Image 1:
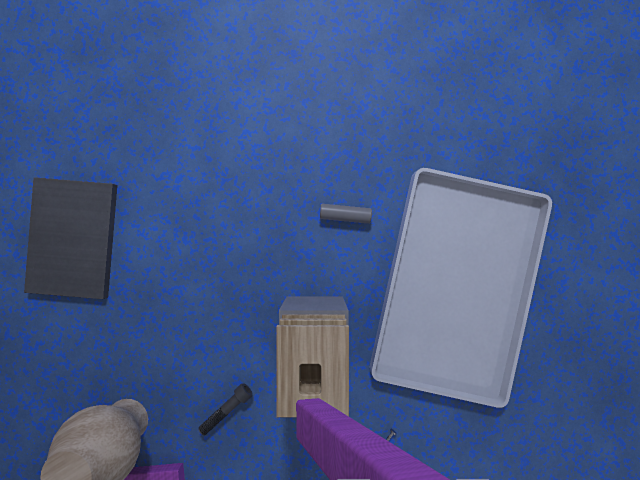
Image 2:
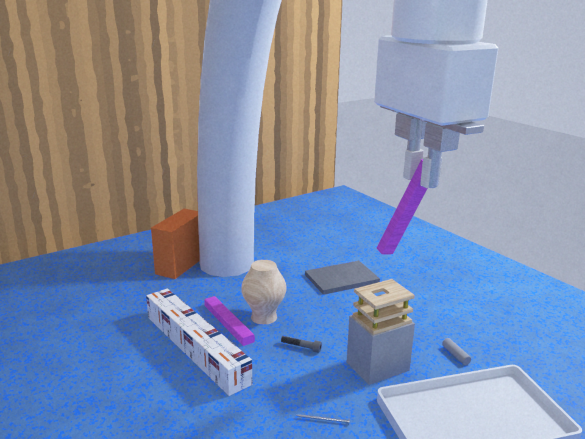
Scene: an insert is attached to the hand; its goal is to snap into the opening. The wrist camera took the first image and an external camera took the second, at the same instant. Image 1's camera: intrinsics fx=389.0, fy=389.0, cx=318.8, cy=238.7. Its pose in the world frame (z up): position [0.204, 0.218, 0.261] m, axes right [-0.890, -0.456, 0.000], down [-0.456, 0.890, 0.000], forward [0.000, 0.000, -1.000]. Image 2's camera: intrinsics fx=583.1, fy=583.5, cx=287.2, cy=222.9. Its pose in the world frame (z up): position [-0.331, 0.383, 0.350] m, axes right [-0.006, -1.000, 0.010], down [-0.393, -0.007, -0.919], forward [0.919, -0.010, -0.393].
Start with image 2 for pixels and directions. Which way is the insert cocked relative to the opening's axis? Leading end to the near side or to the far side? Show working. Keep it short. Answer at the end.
If it were straight, the insert would be seen about 65° from end-on
It's seen about 62° from end-on
Its back end leans 65 - 62 = 3° to the near side, so its leading end points to the far side
=> far side

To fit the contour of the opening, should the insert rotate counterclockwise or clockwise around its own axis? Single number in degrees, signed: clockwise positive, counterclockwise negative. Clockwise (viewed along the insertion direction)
0
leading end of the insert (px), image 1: x=309, y=419
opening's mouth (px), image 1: x=310, y=379
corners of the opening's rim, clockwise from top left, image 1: x=299, y=364, x=321, y=364, x=321, y=394, x=299, y=394
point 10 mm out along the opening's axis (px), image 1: x=309, y=386
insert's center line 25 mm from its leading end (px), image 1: x=327, y=434
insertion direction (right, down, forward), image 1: [0.00, 0.00, 1.00]
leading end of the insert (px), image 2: x=384, y=250
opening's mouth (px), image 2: x=380, y=292
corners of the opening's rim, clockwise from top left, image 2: x=370, y=291, x=383, y=287, x=390, y=292, x=377, y=296
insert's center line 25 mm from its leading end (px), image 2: x=395, y=230
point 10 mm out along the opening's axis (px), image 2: x=381, y=283
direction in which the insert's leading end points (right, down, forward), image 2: [-0.33, 0.81, 0.49]
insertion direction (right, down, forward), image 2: [-0.01, 0.92, 0.39]
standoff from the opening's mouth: 45.5 mm
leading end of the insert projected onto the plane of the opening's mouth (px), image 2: x=381, y=292
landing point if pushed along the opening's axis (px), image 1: x=311, y=378
